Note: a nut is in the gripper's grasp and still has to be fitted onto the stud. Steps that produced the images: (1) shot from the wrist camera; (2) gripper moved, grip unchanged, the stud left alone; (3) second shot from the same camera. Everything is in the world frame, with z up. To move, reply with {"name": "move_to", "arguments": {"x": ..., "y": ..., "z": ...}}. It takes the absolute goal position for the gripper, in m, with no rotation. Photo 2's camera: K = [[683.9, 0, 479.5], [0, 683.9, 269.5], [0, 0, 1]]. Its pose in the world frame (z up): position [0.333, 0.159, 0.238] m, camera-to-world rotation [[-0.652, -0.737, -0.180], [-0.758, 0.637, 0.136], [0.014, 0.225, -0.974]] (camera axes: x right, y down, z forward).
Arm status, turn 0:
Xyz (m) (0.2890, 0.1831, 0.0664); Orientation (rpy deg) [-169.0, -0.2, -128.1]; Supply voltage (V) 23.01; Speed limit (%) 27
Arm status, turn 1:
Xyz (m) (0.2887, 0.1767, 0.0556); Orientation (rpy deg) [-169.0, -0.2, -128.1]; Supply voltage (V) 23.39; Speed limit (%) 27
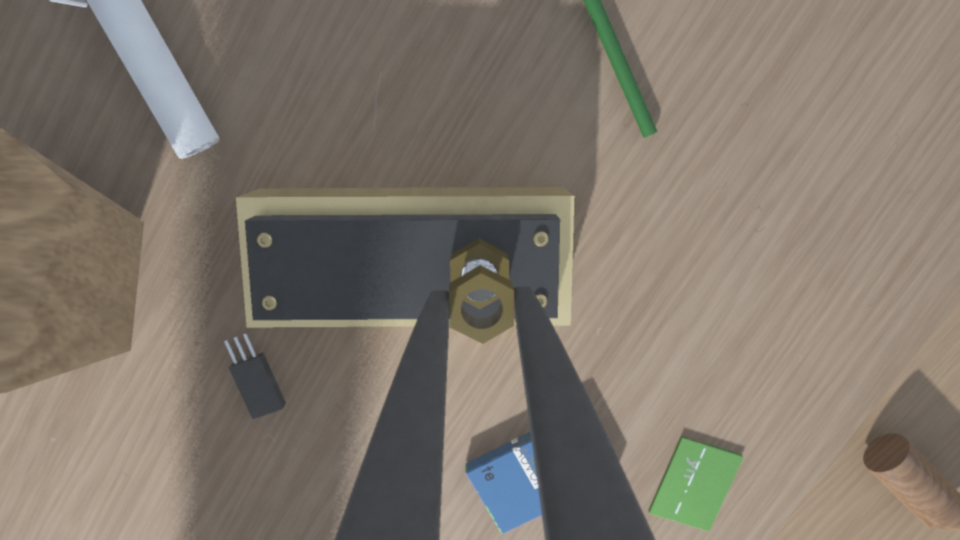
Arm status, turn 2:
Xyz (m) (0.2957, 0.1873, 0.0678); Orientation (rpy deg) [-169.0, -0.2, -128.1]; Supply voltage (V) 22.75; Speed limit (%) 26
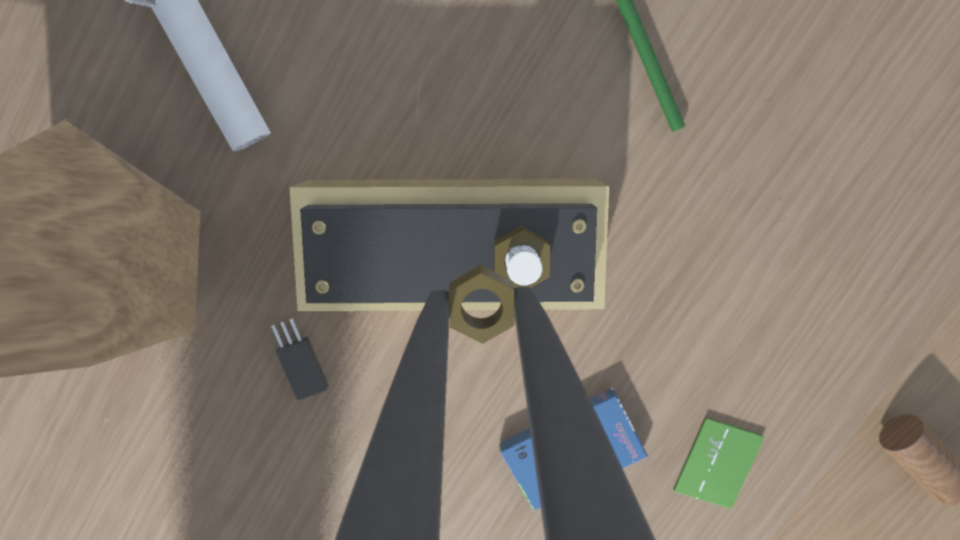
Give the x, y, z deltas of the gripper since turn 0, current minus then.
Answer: (0.0067, 0.0042, 0.0014)
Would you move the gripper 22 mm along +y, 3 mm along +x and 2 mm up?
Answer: {"name": "move_to", "arguments": {"x": 0.2987, "y": 0.2093, "z": 0.0698}}
